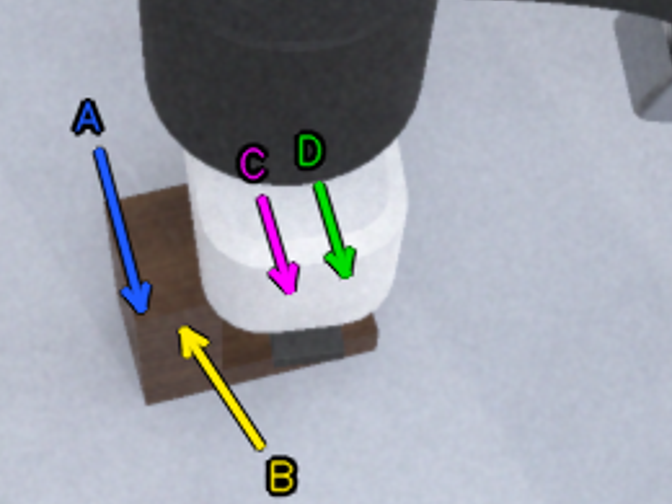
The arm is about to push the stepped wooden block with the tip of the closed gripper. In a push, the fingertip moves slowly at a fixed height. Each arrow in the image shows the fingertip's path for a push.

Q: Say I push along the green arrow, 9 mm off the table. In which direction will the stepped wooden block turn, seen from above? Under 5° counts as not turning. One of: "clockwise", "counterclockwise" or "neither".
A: clockwise

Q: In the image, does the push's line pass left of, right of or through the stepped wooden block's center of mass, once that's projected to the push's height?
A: Right of it

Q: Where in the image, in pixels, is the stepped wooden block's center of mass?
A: (203, 301)

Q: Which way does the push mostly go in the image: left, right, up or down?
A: down
